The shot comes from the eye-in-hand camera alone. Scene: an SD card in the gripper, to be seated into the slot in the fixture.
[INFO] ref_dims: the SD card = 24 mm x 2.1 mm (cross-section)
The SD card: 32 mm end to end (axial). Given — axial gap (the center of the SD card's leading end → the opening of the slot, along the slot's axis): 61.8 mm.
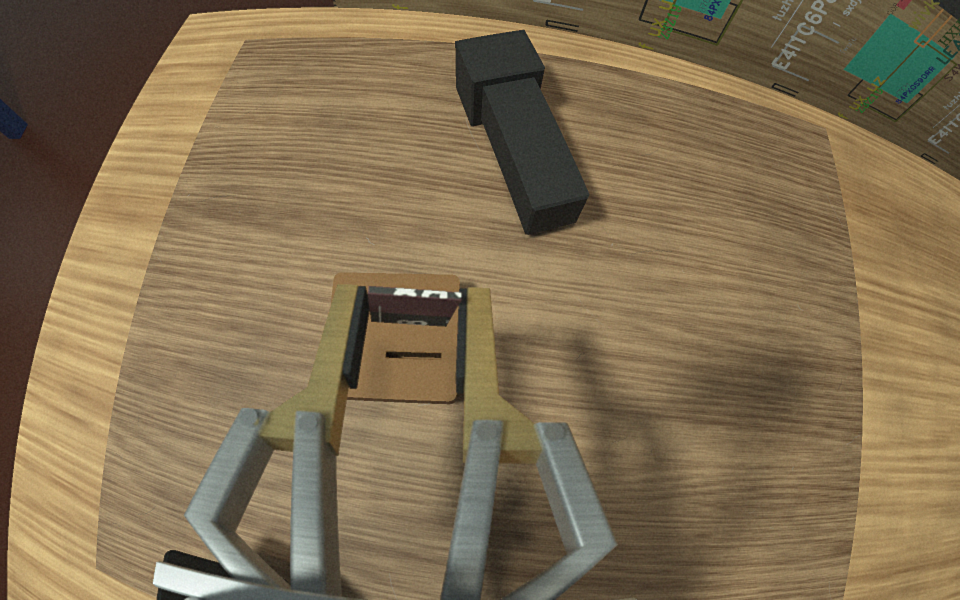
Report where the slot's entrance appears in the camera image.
(413, 355)

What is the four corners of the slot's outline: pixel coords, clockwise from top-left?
(386, 351), (441, 353), (441, 359), (385, 357)

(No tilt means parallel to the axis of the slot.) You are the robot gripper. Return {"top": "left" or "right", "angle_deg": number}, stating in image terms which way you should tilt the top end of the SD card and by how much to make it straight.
{"top": "left", "angle_deg": 9}

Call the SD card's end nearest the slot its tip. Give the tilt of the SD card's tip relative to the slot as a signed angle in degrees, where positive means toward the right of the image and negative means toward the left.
-9°

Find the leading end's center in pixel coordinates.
(408, 321)

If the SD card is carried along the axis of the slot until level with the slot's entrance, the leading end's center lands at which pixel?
(424, 355)

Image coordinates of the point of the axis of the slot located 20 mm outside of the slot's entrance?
(408, 346)

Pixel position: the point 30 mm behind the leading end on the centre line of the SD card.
(414, 294)

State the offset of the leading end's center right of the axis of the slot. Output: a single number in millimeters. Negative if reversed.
4.9

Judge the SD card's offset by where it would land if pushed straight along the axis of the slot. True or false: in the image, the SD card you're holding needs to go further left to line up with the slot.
True

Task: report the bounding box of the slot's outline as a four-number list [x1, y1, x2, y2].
[385, 351, 441, 359]

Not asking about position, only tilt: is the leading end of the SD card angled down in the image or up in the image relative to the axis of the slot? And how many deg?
up, 1 degree

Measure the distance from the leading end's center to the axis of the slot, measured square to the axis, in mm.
4.9 mm

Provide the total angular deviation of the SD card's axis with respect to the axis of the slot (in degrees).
9 degrees
